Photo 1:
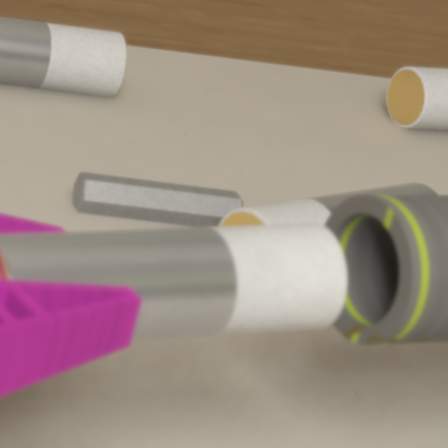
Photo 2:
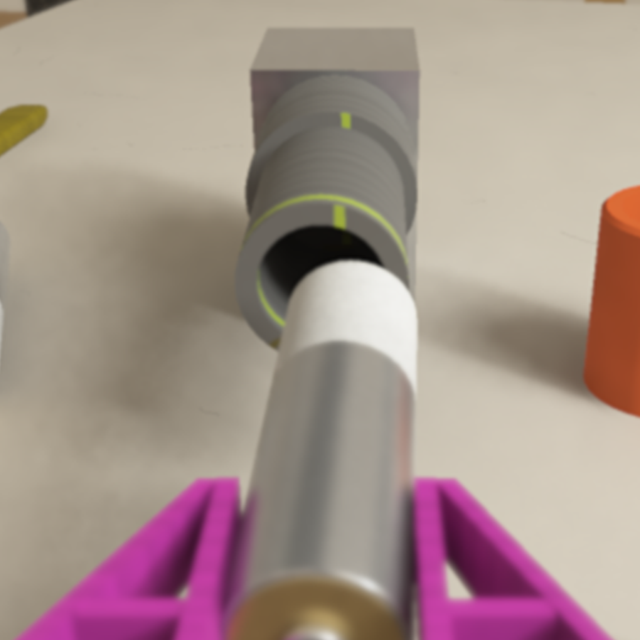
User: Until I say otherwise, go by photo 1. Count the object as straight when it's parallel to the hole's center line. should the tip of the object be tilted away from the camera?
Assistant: yes

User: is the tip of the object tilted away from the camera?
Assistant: no

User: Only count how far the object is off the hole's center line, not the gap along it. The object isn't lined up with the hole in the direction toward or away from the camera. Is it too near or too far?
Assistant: Too near

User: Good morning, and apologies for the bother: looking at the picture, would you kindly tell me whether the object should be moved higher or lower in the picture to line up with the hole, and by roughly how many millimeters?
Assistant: Higher, by 0.8 mm

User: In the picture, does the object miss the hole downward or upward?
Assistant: It misses downward in the picture.

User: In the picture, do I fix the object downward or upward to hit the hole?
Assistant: Fix it upward in the picture.
